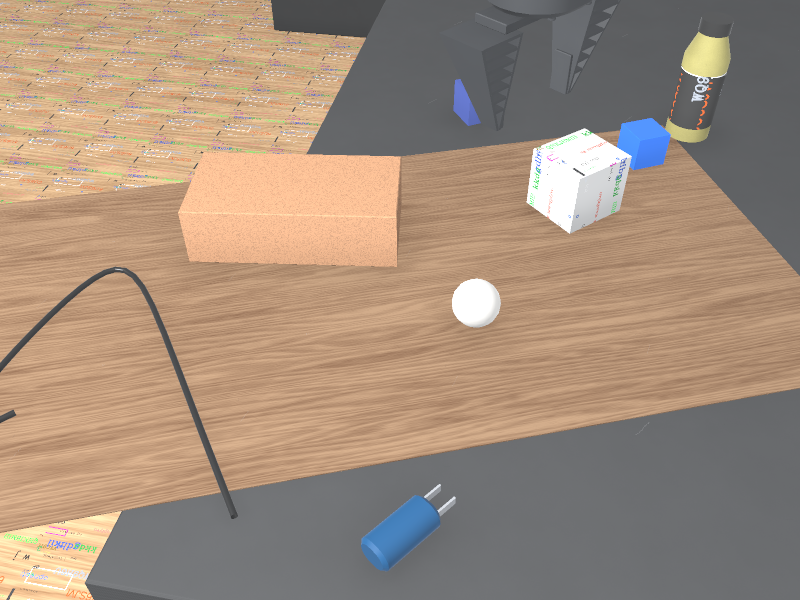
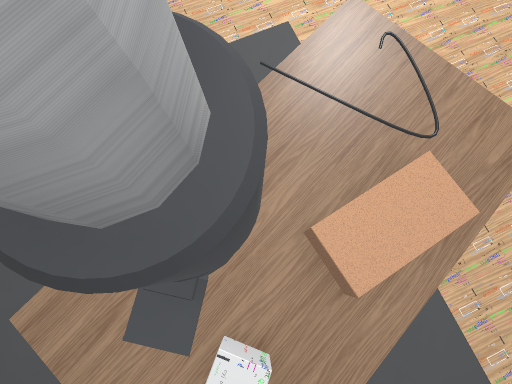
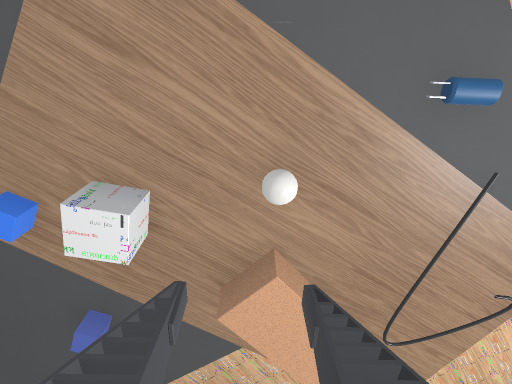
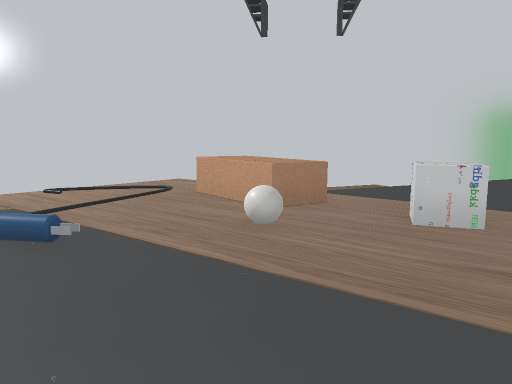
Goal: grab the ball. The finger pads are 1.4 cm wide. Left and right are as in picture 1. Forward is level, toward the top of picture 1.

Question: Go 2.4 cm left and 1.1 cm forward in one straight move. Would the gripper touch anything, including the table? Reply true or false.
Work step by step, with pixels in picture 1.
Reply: Path of the gripper's tip: (527, 107) to (489, 99)
Height above the table: 17.6 cm to 17.6 cm
Nothing is in the way.
Answer: false
